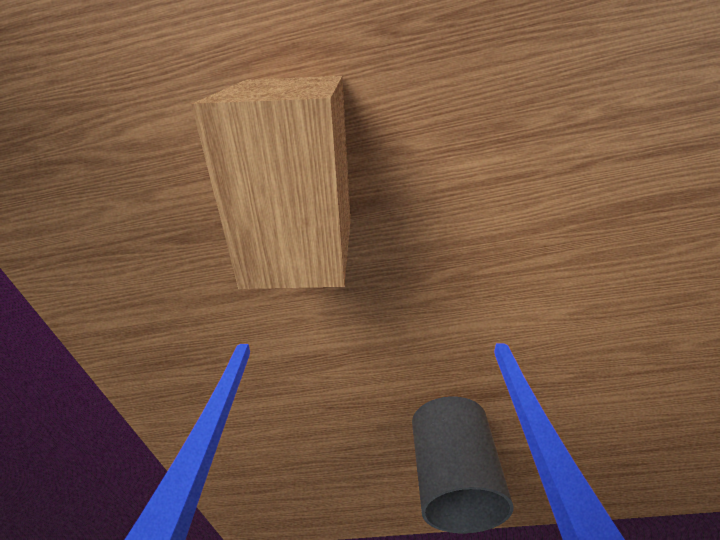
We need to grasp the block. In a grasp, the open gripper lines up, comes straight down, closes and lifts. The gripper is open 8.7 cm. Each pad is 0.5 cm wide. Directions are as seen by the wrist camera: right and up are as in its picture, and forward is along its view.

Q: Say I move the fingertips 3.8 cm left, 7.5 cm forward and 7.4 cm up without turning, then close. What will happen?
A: It's held firmly, and lifts cleanly.

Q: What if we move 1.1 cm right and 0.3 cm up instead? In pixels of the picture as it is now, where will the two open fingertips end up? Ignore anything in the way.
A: (281, 340) and (527, 340)

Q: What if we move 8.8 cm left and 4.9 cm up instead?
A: (2, 211) and (243, 208)

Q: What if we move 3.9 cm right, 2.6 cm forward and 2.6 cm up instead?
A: (359, 275) and (567, 273)

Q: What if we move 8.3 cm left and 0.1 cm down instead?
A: (16, 351) and (257, 351)

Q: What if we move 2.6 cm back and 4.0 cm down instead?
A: (223, 504) and (527, 508)

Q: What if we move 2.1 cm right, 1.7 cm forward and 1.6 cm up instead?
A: (313, 299) and (533, 298)

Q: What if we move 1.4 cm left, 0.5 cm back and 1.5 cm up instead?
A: (204, 307) and (460, 306)
